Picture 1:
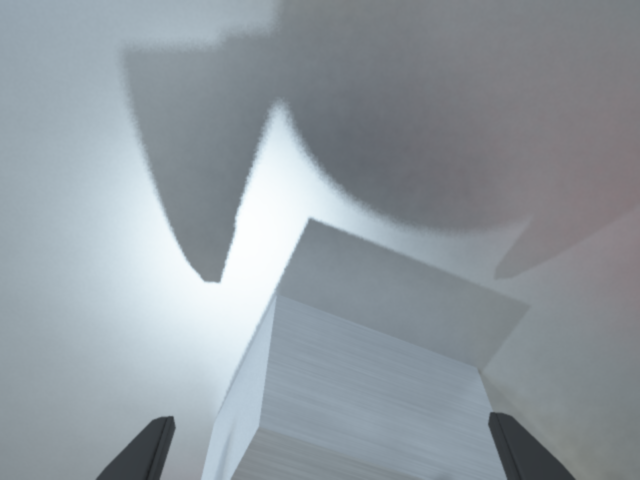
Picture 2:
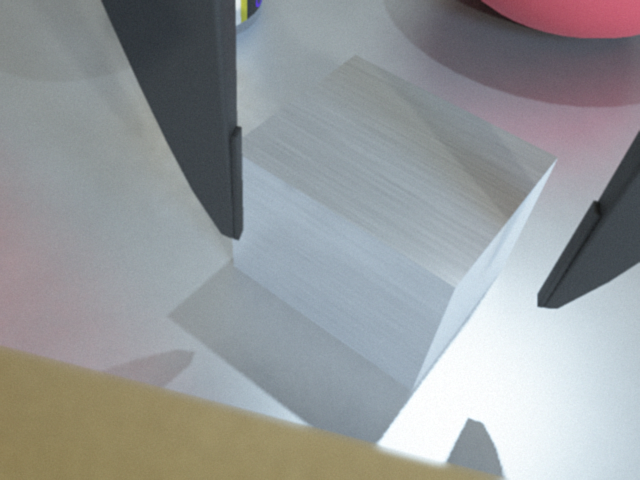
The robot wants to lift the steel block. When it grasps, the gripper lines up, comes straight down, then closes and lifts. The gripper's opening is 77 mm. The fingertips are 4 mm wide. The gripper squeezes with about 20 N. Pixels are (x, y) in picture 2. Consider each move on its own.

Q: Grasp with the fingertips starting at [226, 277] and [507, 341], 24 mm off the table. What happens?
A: It slips out as the fingers close.

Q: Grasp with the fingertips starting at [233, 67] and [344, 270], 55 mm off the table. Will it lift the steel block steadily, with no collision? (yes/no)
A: no
